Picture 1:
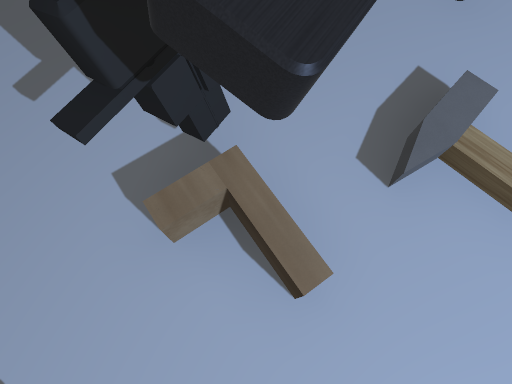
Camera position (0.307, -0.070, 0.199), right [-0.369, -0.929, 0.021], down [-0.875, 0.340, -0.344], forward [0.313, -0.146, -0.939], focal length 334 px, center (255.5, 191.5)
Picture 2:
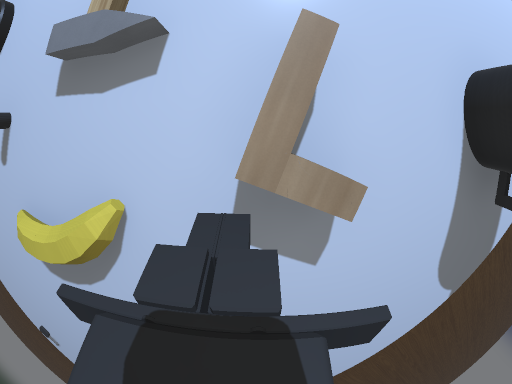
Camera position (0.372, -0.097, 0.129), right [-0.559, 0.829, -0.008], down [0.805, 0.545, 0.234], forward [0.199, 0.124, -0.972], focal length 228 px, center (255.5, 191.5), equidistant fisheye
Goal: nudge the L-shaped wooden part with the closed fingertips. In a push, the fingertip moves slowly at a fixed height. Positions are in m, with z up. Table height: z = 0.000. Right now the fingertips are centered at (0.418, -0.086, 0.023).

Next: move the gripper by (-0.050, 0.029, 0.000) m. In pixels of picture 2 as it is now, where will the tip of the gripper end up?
(329, 179)

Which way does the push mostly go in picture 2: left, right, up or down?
right

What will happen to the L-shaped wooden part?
It slides, and turns counterclockwise by about 25° (seen from above).

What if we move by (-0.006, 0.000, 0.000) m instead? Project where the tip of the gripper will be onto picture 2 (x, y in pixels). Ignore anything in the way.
(230, 218)

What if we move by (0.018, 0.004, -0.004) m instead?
(215, 253)
